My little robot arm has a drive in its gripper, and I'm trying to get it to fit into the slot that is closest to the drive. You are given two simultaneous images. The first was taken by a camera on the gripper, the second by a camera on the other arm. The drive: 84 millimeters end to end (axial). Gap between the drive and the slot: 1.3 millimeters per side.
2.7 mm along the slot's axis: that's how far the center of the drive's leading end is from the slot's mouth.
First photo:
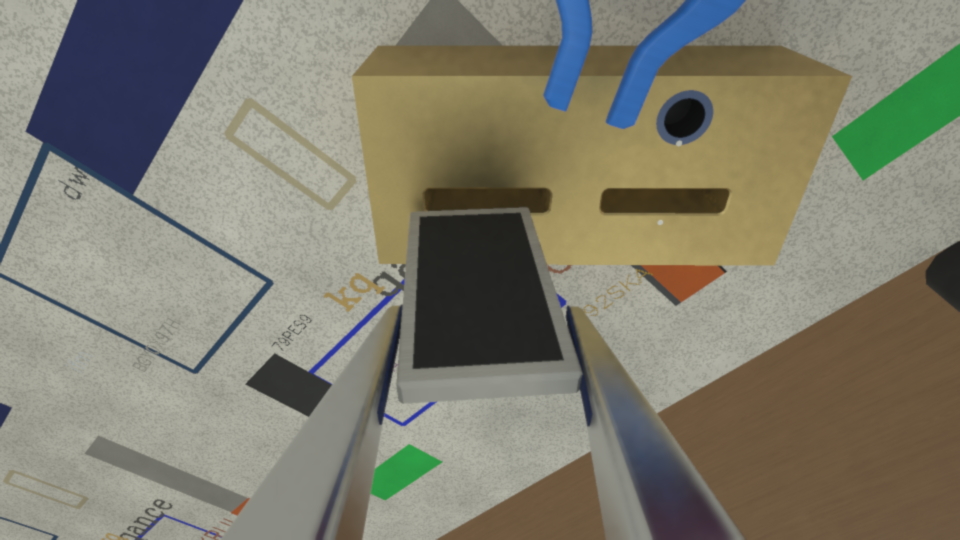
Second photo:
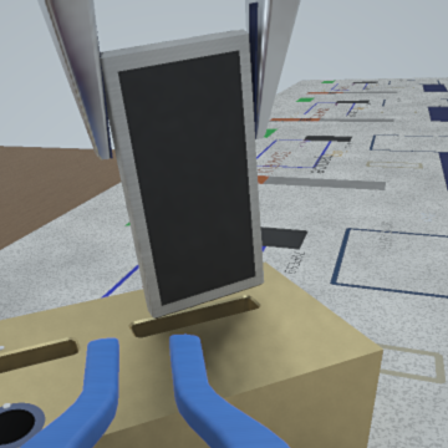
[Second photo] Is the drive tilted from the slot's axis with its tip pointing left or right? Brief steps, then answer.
Tip at (207,298)
50 mm back along its center line: (189,162)
If it were straight, that would be at (202,160)
The difference has a component of 12.9 px left
At about 3.17 px/mm, that's 12.9 / 3.17 = 4.1 mm
Its tail end leans asin(4.1 / 50) = 5° that way, so its tip points right
=> Right

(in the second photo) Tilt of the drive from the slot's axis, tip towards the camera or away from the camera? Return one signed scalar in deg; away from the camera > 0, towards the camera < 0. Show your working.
Tip at (207,298)
50 mm back along its center line: (189,162)
If it were straight, that would be at (202,160)
The difference has a component of 1.1 px towards the camera
At about 0.73 px/mm, that's 1.1 / 0.73 = 1.5 mm
Its tail end leans asin(1.5 / 50) = 2° that way, so its tip points away from the camera
=> +2

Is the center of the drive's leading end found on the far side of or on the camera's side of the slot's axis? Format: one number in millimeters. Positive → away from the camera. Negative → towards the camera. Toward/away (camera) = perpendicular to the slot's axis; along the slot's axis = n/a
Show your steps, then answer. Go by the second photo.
The second photo: tip at (207,298), slot at (196,315)
The first photo: tip at (469,216), slot at (487,201)
Let g be the gap along the axis, d the offset away from the second photo's camera, and s the offset to the right in the second photo
s ≈ 4.2 mm
In the second photo it looks 5.8 mm out along the axis: 0.86 g + 0.51 d - 0.01 s = 5.8
In the first photo it looks 5.6 mm out along the axis: 0.46 g + 0.82 d - 0.33 s = 5.6
Solving: g = 2.6 mm, d = 7.1 mm
=> +7.1
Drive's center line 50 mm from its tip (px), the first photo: (479,300)
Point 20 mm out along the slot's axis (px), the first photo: (487,228)
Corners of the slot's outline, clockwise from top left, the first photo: (423,189), (551,189), (549,213), (425,213)
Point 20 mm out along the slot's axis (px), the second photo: (193,263)
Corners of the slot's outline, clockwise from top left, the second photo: (129,323), (248,295), (261,306), (137,337)
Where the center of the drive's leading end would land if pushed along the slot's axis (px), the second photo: (207,304)
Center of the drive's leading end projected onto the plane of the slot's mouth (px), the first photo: (470,213)

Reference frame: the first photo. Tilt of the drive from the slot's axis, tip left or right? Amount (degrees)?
Left, 5 degrees

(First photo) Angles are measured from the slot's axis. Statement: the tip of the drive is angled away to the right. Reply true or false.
false

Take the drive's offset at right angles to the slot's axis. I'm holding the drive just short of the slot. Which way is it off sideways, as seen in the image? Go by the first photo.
Left.

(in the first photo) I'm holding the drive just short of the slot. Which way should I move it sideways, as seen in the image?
Right.
